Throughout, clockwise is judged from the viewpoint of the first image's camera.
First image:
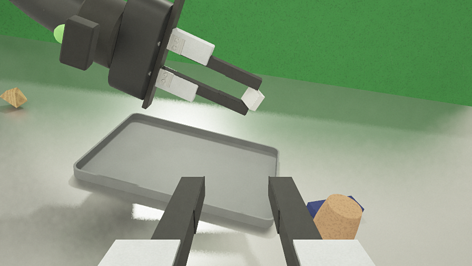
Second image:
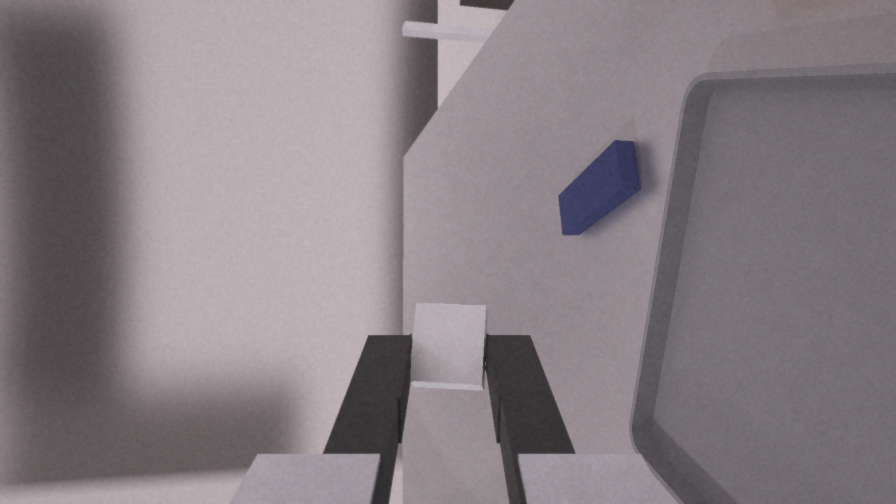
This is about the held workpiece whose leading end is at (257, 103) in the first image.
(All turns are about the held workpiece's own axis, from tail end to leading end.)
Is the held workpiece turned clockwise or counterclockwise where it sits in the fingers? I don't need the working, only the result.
clockwise

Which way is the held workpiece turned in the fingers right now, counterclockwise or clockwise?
clockwise
